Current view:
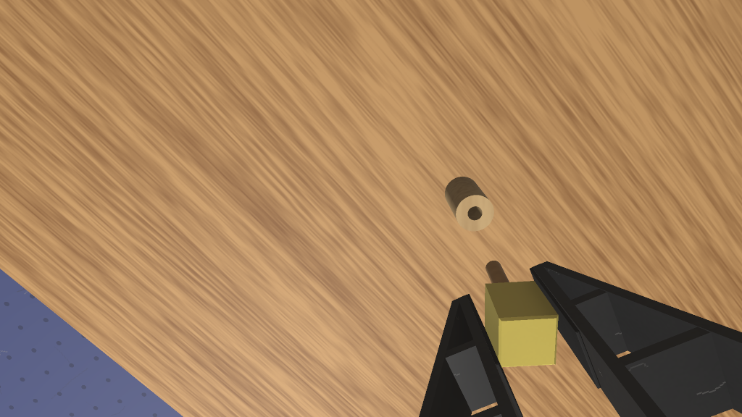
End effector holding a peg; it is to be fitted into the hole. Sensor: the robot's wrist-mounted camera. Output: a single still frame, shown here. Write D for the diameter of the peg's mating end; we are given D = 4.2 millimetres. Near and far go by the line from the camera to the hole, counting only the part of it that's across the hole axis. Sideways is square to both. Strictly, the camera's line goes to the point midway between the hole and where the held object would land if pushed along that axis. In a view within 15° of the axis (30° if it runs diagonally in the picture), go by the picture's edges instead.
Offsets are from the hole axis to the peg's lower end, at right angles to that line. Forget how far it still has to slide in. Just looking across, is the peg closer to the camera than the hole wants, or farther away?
farther away

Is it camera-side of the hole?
No.

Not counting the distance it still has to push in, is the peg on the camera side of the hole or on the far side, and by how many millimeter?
On the far side, 6.5 mm.

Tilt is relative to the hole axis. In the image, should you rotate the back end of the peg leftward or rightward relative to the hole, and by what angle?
Rightward, 2.5°

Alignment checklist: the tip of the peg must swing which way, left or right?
left

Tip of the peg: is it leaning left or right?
Right.
